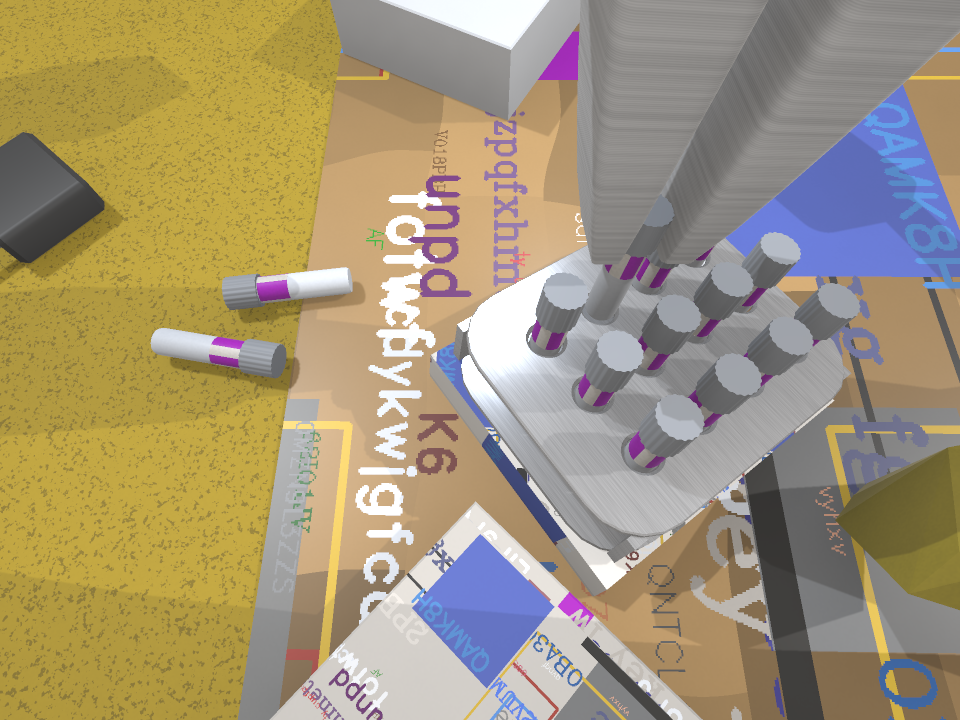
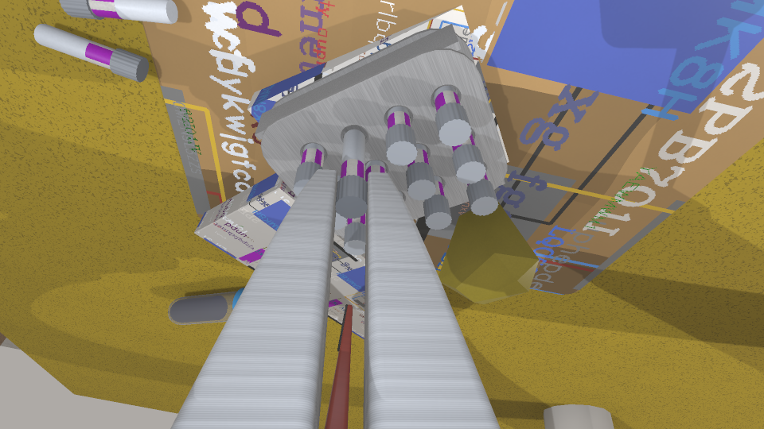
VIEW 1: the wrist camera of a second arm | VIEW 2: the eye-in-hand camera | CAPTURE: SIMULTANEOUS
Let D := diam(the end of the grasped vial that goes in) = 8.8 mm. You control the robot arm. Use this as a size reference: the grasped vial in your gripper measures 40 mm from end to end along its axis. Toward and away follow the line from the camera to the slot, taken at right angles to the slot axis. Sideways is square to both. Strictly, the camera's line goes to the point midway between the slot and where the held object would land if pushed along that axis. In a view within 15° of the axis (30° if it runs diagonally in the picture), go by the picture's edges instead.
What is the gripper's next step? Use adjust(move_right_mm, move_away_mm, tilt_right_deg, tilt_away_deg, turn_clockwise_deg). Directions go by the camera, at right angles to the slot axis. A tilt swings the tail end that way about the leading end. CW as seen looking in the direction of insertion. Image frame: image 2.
adjust(0.0, -0.3, 0, 0, 0)
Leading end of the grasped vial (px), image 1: (599, 308)
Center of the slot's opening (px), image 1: (599, 308)
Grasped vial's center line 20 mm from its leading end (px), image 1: (622, 264)
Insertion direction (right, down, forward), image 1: [-0.11, 0.48, 0.87]
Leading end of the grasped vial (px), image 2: (354, 137)
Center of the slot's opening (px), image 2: (354, 136)
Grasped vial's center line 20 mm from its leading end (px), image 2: (353, 169)
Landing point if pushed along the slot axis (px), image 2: (354, 137)
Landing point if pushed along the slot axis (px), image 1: (599, 309)
